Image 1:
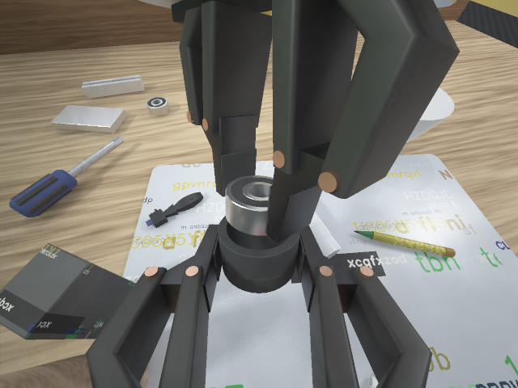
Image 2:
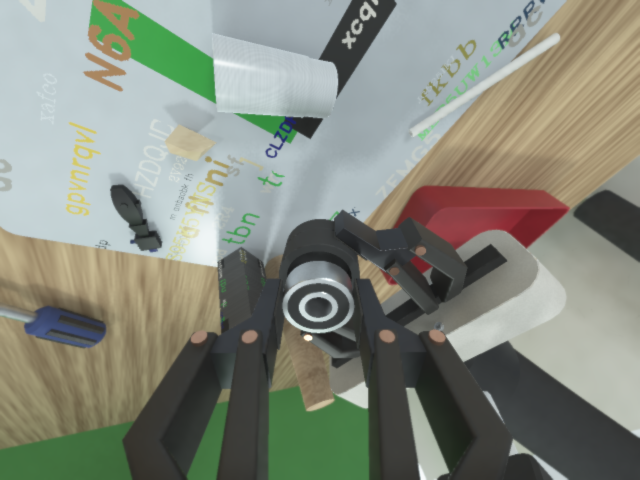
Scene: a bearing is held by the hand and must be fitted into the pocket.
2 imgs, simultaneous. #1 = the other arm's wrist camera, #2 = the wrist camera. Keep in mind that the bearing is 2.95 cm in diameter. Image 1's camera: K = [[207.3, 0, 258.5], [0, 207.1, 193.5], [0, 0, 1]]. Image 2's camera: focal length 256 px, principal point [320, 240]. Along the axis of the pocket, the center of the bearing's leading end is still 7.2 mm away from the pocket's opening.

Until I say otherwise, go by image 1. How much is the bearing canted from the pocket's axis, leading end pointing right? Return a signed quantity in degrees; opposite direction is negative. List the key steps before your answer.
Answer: Leading end at [258, 213]
10 mm back along its center line: [260, 194]
If it were straight, that would be at [258, 194]
The difference has a component of 1.8 px right
At about 2.36 px/mm, that's 1.8 / 2.36 = 0.8 mm
Its tail end leans asin(0.8 / 10) = 5° that way, so its leading end points left
Final answer: -5
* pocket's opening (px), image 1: [259, 225]
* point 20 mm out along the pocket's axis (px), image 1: [259, 188]
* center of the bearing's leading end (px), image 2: [318, 288]
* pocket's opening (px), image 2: [319, 277]
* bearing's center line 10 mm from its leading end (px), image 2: [318, 304]
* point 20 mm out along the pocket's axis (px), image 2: [317, 310]
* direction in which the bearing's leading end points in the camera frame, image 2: [-0.01, -0.49, 0.87]
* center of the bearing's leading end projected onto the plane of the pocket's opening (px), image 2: [319, 277]
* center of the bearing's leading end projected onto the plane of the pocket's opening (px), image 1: [258, 225]
